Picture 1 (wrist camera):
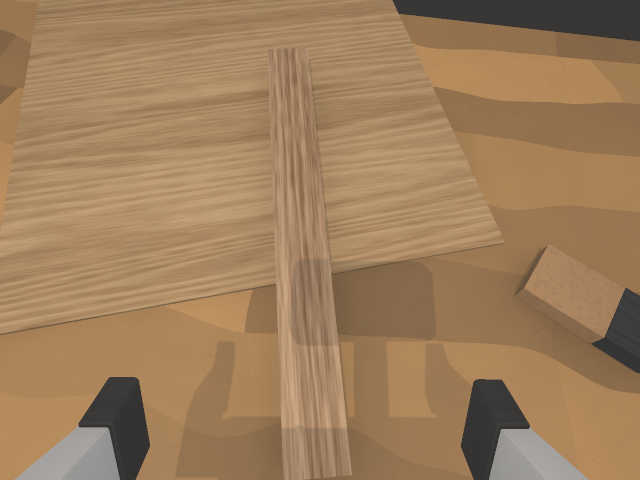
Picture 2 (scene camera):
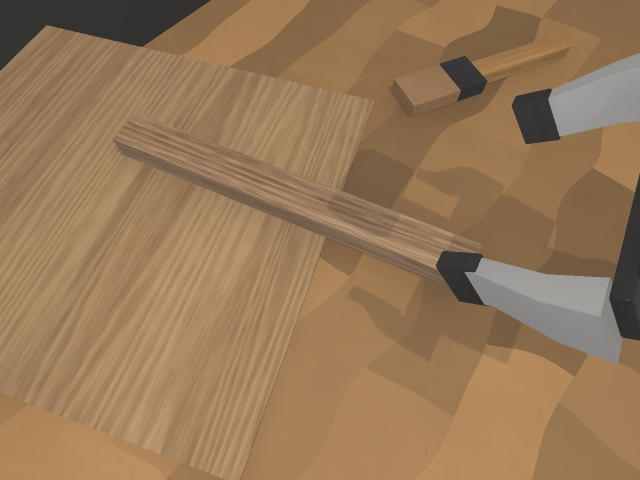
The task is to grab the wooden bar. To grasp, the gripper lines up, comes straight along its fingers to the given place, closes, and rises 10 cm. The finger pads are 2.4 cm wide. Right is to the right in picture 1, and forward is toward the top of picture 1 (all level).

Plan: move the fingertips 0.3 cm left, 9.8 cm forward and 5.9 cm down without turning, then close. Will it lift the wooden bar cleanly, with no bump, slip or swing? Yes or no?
No
